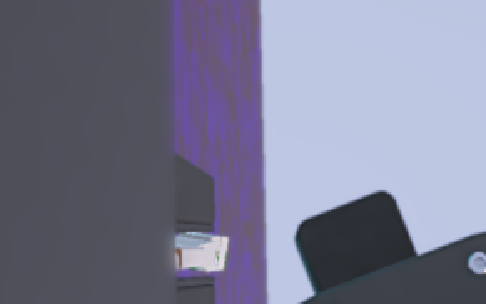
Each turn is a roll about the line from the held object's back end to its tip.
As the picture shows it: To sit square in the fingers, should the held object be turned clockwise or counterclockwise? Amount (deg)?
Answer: counterclockwise, 8.9°
